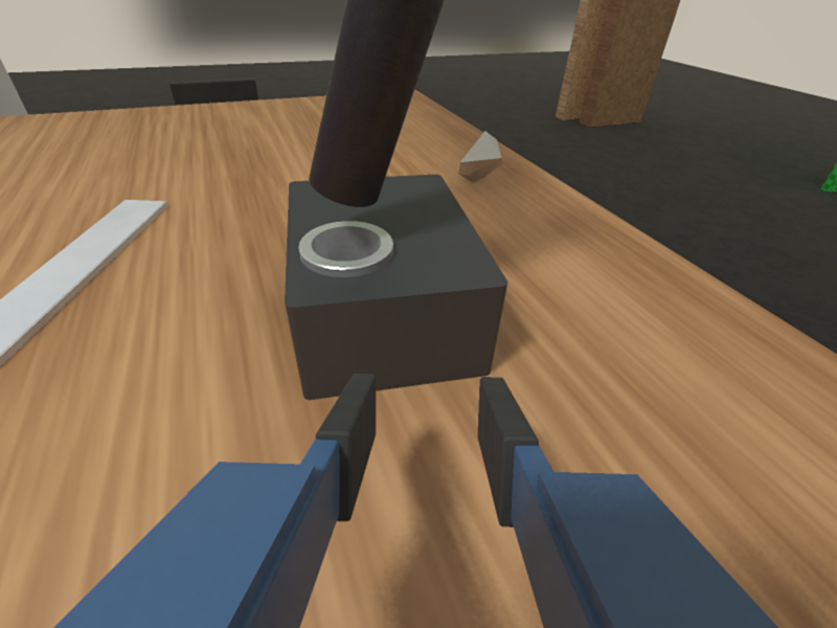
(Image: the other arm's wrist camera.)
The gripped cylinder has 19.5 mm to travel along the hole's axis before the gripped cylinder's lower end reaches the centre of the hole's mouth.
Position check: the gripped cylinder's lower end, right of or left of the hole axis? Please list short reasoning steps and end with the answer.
Bottom at (344, 186), hole at (346, 242)
Gap along the axis ≈ 19.5 mm
Pushed straight in, it lands at (348, 233)
Its miss has a component of 2.2 px right
Scale that way ≈ 2.57 px/mm
Offset = 2.2 / 2.57 = 0.9 mm
So: right
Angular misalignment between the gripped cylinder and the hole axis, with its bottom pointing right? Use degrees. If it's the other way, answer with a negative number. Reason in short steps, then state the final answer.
Bottom at (344, 186)
50 mm back along its center line: (384, 41)
If it were straight, that would be at (332, 28)
The difference has a component of 50.6 px right
At about 3.33 px/mm, that's 50.6 / 3.33 = 15.2 mm
Its rear end leans asin(15.2 / 50) = 18° that way, so its bottom points left
So: -18
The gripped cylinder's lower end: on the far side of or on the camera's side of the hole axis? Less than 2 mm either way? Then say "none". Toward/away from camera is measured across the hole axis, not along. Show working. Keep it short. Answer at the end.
Bottom at (344, 186), hole at (346, 242)
Gap along the axis ≈ 19.5 mm
Pushed straight in, it lands at (348, 233)
Its miss has a component of 9.0 px away from the camera
Scale that way ≈ 1.26 px/mm
Offset = 9.0 / 1.26 = 7.1 mm
So: far side
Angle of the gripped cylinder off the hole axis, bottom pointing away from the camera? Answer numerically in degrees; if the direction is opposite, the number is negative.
5
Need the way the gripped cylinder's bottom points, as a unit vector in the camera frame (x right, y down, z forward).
[-0.34, 0.70, 0.62]
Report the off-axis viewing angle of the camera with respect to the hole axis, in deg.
60 degrees
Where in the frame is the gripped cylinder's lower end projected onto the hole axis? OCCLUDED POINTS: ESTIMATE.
(342, 195)
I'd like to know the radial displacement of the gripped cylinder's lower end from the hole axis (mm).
7.2 mm
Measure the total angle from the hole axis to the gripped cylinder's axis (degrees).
18 degrees
